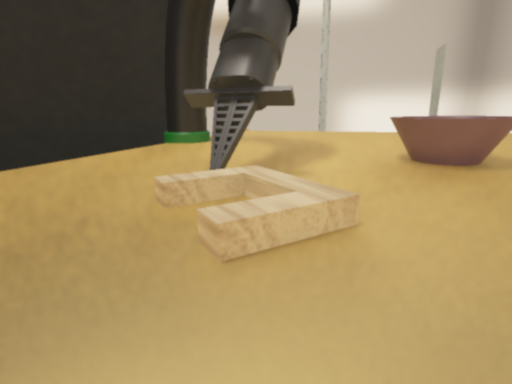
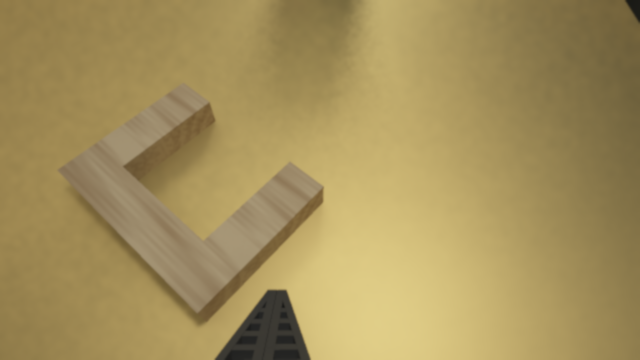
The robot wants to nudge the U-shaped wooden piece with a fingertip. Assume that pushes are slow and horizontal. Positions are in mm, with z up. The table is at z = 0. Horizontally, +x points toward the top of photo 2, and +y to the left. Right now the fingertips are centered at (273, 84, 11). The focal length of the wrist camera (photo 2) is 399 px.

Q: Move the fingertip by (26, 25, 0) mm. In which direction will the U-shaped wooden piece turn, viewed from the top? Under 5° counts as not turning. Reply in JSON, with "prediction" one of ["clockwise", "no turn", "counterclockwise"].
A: {"prediction": "no turn"}

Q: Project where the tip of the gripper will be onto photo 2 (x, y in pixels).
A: (225, 241)

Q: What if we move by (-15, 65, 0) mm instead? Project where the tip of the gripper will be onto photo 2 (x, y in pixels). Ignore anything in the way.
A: (116, 332)
